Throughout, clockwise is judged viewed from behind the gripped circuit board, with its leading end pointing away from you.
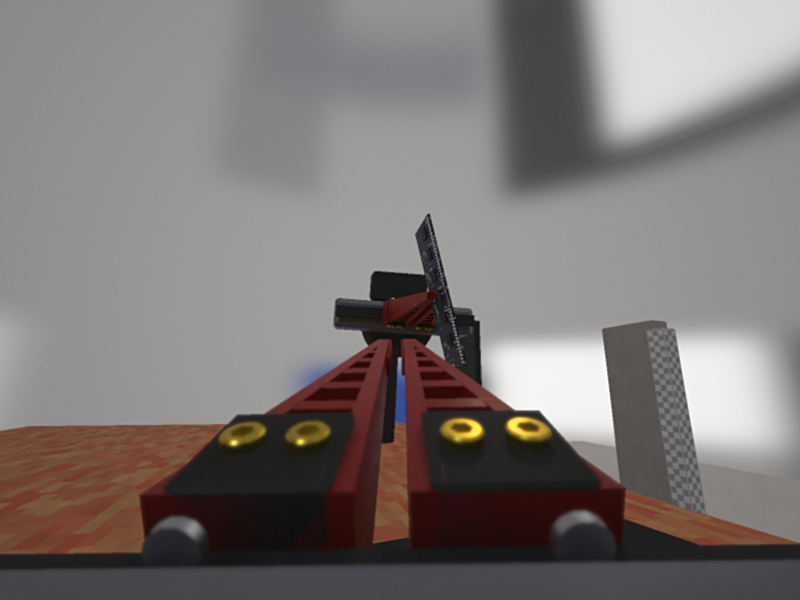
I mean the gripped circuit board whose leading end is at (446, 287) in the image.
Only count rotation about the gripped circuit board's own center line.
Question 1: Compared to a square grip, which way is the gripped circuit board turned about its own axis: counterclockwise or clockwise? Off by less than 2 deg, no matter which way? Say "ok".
Clockwise
